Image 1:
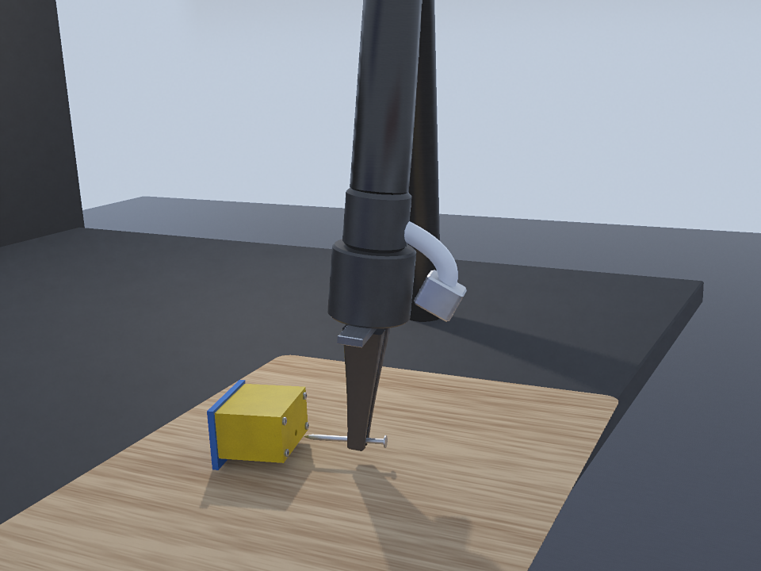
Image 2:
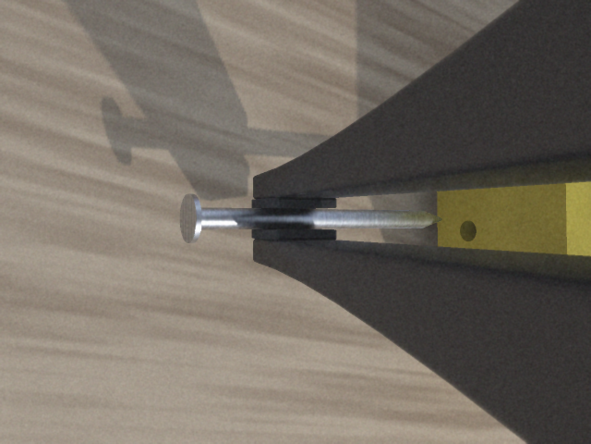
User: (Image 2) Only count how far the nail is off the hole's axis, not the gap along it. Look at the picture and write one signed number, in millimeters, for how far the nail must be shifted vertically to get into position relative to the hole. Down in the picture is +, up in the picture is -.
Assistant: +2.8 mm
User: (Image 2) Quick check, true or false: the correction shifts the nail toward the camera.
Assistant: True
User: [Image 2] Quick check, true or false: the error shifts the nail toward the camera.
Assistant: False
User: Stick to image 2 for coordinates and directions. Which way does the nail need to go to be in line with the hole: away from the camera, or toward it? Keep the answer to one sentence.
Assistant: It needs to go toward the camera.
